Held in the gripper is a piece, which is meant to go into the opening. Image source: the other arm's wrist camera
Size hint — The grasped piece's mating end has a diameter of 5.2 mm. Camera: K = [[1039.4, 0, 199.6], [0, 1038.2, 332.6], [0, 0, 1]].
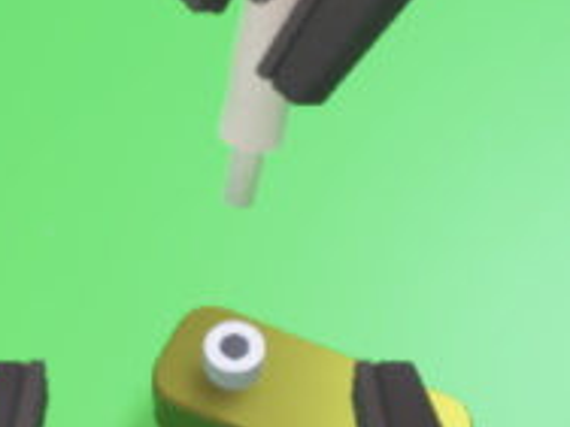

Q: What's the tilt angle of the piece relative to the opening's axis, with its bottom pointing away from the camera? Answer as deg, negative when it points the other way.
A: -17.7
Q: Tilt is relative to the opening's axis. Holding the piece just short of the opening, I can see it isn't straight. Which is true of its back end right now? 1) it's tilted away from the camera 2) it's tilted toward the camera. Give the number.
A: 1
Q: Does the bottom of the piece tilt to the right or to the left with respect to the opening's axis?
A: Left
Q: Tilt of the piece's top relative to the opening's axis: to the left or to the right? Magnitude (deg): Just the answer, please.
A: Right, 7.5 deg
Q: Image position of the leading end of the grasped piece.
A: (238, 199)
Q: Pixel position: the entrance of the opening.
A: (234, 346)
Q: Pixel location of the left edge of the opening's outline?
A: (218, 345)
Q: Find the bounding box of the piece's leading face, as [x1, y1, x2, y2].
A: [221, 190, 255, 209]
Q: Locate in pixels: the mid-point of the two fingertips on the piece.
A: (237, 43)
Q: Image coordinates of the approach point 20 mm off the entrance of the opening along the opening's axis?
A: (238, 282)
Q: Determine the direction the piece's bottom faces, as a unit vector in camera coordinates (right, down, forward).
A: [-0.15, 0.77, 0.62]
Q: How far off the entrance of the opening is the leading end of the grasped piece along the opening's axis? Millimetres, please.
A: 40.0 mm
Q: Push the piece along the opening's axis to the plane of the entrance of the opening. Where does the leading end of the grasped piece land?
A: (231, 341)
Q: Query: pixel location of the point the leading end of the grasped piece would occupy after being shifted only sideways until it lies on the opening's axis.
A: (242, 205)
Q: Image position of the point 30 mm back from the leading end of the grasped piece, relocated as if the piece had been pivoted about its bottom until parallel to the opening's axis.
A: (245, 48)
